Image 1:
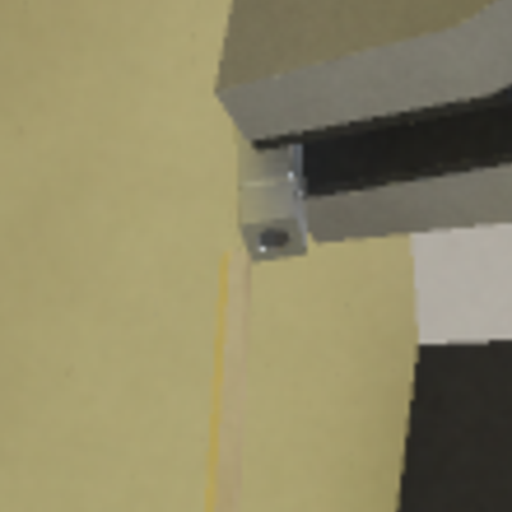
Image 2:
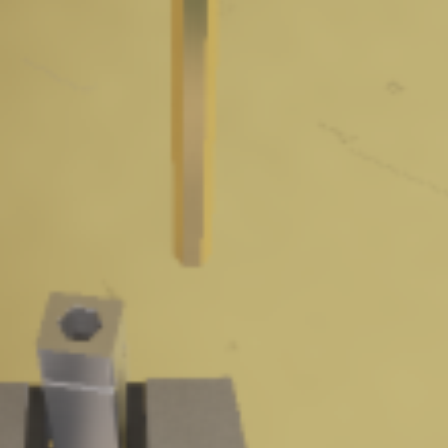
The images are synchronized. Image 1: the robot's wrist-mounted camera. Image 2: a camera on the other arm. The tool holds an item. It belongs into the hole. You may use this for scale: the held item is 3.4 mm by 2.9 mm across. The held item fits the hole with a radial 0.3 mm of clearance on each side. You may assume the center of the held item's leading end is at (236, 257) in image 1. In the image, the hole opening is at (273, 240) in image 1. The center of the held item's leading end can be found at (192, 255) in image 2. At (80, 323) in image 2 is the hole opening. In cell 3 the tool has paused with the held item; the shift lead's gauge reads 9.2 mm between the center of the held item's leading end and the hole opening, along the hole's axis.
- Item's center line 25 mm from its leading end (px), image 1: (224, 468)
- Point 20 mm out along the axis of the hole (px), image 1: (279, 392)
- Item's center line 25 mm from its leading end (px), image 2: (194, 17)
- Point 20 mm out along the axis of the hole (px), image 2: (61, 174)
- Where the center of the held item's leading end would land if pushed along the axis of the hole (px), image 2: (192, 319)
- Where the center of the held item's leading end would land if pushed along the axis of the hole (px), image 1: (234, 186)

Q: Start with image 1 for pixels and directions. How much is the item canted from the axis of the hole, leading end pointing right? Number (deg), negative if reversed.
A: 3.8

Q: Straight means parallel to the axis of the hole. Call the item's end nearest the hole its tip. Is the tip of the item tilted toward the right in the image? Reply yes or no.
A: yes

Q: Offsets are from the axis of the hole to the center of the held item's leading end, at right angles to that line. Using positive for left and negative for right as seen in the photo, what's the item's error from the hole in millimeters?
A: +4.1 mm

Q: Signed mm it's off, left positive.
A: 4.1 mm

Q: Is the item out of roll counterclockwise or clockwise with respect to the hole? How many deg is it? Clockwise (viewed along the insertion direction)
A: Hard to tell from this view: probably between 15.0° clockwise and 15.0° counterclockwise. A closer look or another angle would help.

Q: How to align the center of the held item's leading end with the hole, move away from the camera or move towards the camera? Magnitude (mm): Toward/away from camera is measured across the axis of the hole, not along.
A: Away, 9.6 mm

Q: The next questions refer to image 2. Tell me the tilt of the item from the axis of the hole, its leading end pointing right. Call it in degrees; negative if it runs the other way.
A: -1.2
